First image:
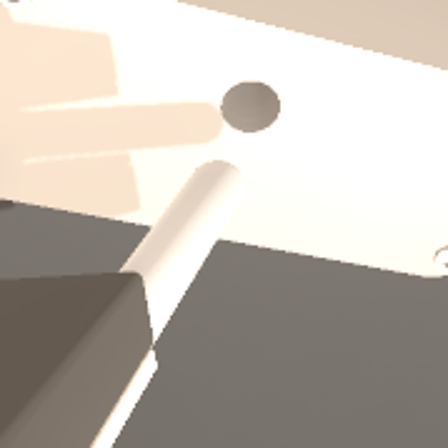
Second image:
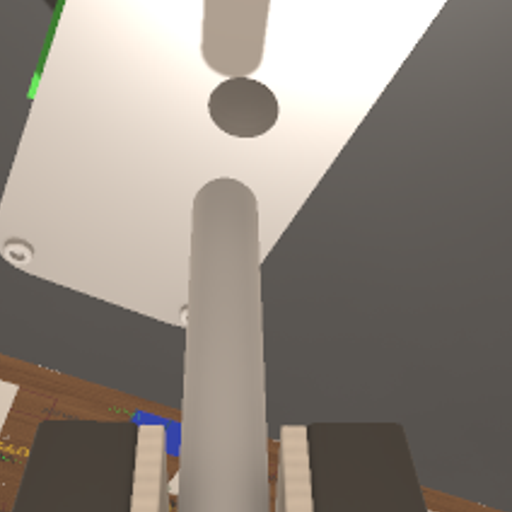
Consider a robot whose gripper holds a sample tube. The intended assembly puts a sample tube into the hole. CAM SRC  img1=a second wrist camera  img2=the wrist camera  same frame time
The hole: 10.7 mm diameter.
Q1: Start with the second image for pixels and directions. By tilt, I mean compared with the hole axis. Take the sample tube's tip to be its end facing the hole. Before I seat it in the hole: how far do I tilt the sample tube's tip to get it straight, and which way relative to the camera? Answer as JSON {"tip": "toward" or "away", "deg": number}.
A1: {"tip": "toward", "deg": 11}

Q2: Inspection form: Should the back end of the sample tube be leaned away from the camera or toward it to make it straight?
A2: The back end should be leaned 11° away from the camera.

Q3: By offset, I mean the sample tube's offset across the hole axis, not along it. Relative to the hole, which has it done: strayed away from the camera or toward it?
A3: toward

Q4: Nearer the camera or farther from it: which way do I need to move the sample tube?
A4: Farther from it.
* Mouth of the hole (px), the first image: (250, 107)
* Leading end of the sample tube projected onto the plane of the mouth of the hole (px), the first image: (235, 112)
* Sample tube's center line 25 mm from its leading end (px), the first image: (157, 274)
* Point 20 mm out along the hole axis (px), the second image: (232, 200)
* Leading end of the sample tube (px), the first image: (219, 182)
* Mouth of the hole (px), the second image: (243, 108)
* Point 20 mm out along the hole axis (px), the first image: (240, 163)
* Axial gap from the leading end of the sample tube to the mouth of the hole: 23.8 mm
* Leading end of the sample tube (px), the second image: (225, 203)
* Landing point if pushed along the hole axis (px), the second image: (239, 91)

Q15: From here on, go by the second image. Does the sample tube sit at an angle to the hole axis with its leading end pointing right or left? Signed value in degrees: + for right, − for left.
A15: -4

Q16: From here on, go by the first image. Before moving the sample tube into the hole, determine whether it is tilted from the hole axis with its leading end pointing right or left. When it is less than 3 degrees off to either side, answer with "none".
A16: Right

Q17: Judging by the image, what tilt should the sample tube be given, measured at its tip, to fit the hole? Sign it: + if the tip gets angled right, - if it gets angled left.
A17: -12°

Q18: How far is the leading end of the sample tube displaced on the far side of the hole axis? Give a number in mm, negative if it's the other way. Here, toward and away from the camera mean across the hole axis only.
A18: 1.5

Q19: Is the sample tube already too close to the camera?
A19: No
